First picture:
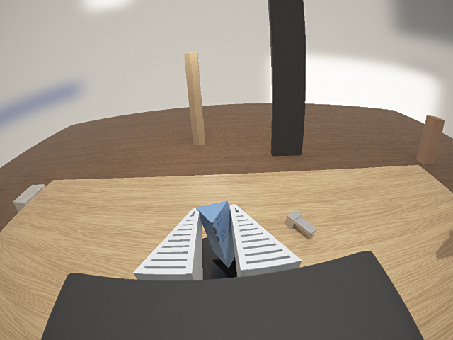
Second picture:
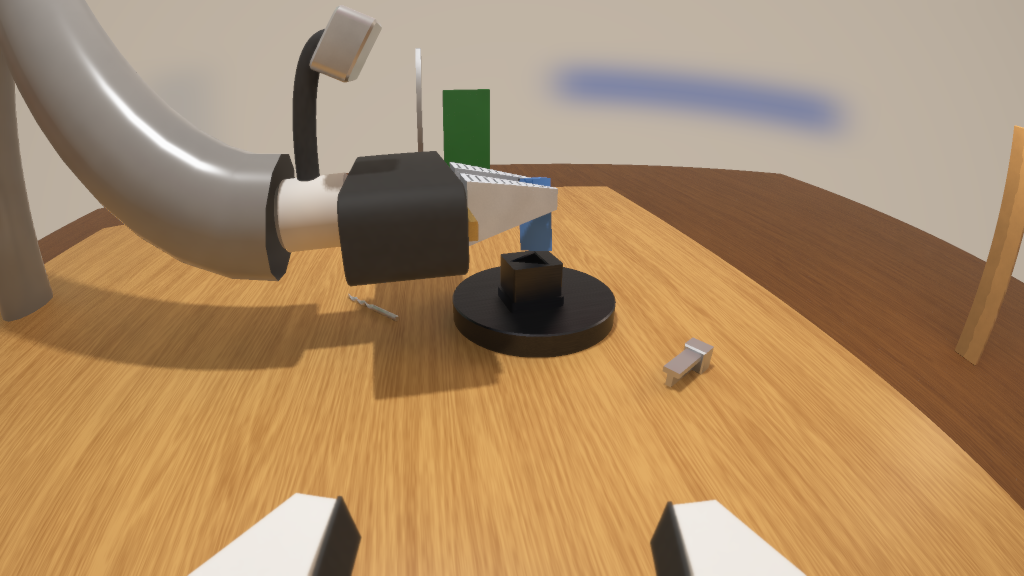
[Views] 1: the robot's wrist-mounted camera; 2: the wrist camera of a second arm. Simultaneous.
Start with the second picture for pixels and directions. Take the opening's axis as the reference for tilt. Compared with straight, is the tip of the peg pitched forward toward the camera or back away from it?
The tip is pitched forward toward the camera.
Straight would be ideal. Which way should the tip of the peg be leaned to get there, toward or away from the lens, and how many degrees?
Away from the lens, 9°
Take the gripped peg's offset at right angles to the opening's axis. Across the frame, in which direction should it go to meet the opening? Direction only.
left
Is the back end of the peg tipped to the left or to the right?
left
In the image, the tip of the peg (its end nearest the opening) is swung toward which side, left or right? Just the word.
right
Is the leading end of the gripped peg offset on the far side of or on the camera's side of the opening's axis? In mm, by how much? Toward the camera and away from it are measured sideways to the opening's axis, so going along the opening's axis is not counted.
2.6 mm to the far side
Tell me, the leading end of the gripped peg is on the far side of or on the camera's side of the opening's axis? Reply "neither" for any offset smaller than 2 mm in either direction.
far side
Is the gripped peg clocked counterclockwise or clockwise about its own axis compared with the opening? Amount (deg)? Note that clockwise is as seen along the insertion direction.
4° clockwise
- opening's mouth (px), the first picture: (229, 265)
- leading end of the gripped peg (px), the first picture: (227, 255)
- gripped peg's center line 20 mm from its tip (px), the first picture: (221, 238)
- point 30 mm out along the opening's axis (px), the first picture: (227, 238)
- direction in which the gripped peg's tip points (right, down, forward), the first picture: [0.22, 0.86, 0.47]
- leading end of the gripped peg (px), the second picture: (538, 249)
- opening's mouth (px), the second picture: (531, 258)
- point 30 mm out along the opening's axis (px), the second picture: (532, 214)
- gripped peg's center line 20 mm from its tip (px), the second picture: (537, 218)
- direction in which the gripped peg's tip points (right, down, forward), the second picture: [0.04, 0.96, 0.28]
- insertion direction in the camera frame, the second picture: [-0.01, 0.91, 0.42]
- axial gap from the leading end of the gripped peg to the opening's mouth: 6.0 mm
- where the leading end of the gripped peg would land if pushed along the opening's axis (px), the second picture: (537, 257)
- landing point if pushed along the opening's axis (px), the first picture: (227, 260)
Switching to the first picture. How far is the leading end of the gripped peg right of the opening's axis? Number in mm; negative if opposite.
-1.2
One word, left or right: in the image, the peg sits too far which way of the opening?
left
